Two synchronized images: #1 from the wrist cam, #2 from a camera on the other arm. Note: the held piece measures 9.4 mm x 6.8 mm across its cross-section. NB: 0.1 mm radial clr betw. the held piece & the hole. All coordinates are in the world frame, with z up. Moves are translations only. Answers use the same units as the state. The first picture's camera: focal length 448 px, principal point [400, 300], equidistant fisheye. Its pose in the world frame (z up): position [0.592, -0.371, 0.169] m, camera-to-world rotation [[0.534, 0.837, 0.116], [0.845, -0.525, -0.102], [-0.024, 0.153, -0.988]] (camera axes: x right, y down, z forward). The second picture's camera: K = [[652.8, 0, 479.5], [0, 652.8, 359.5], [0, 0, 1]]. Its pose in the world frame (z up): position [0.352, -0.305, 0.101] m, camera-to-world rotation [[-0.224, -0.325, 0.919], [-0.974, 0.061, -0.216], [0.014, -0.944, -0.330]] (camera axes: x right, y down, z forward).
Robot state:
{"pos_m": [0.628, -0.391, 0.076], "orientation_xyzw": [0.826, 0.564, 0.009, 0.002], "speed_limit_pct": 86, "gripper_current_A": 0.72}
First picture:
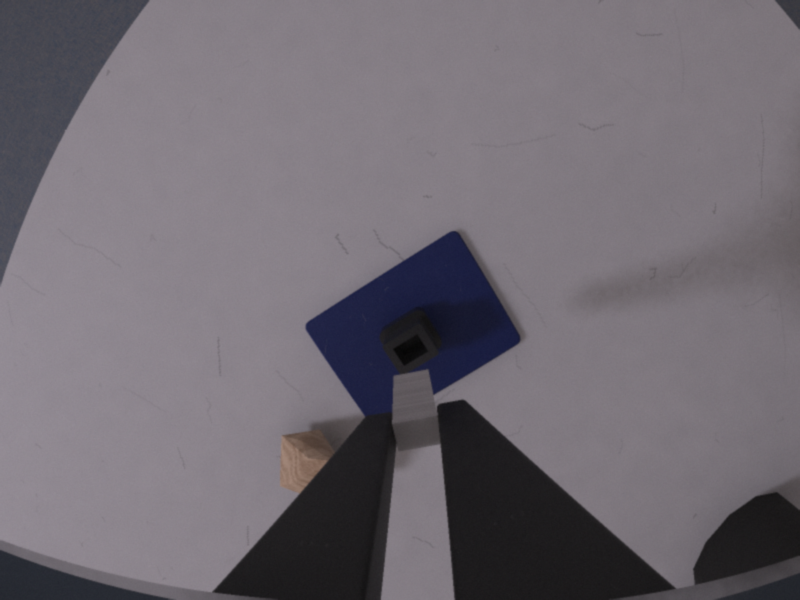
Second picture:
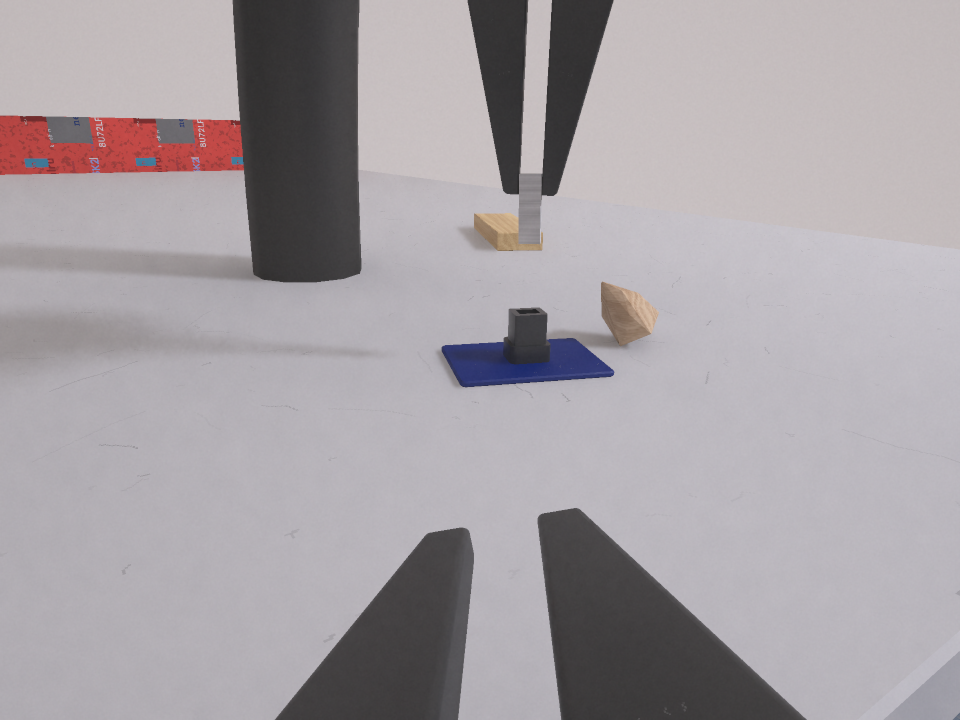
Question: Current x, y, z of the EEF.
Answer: [0.628, -0.391, 0.076]
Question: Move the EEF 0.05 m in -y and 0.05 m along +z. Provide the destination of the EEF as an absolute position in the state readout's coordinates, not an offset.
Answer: [0.628, -0.441, 0.126]
